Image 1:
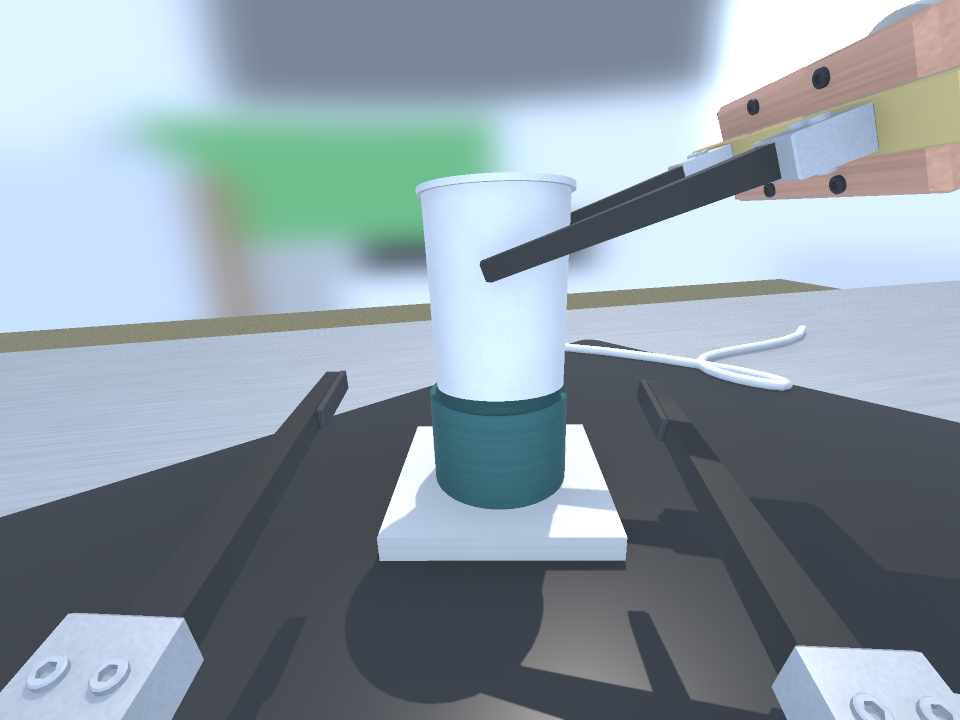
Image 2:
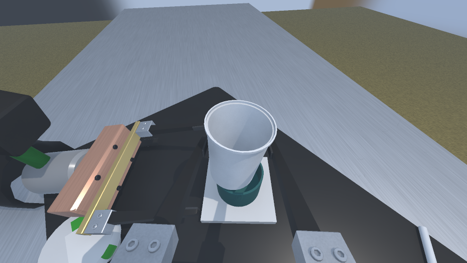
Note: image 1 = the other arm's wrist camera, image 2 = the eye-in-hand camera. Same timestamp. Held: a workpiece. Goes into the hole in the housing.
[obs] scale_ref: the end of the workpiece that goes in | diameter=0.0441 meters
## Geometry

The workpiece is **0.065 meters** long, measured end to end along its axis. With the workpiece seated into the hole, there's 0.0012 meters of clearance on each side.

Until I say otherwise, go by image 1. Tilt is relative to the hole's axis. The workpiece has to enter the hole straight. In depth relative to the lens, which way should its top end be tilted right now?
Toward the lens
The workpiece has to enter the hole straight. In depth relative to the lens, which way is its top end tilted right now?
Away from the lens
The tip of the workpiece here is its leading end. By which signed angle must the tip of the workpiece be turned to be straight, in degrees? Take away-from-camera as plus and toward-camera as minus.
+5.7°
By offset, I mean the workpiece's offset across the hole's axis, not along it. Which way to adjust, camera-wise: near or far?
Far.
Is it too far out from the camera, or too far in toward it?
Too far in toward the camera, 7 mm.
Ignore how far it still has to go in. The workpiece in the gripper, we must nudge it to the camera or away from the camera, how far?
Away from the camera, 7 mm.
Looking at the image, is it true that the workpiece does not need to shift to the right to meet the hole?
Yes
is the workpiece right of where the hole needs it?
yes
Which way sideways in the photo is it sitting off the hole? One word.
right
